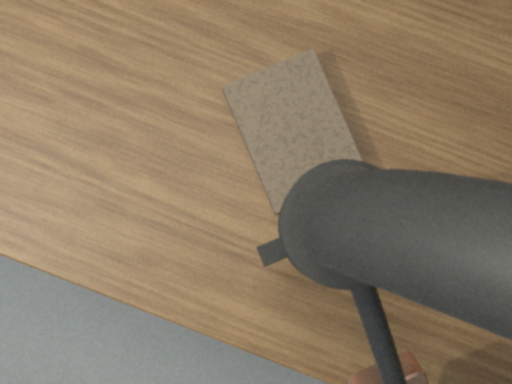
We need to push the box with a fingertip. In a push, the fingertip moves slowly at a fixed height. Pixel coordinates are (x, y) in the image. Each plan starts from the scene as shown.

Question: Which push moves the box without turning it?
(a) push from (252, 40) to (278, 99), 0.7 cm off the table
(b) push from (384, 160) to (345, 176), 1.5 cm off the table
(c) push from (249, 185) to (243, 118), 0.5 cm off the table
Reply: (a)

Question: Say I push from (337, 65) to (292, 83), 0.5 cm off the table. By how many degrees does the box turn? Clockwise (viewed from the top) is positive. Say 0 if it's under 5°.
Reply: -19

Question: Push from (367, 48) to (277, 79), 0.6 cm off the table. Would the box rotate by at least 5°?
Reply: Yes

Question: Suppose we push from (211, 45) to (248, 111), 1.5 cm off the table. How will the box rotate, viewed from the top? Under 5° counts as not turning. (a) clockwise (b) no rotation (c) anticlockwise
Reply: c

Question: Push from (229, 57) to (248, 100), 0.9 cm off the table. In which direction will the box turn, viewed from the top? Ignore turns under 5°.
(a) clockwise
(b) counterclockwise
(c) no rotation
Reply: b

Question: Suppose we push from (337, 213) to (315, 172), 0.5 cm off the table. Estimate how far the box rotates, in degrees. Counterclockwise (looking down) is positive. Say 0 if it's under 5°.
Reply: 0

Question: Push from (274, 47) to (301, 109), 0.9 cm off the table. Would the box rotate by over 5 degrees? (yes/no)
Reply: yes

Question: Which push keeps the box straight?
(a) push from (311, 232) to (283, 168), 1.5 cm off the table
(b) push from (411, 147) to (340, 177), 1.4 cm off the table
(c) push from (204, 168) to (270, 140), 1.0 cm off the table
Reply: (c)

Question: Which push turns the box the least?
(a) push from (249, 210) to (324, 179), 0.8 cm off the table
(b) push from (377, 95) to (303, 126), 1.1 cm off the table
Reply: (b)

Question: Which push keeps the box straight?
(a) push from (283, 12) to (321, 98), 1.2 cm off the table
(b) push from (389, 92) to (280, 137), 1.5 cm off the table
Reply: (b)
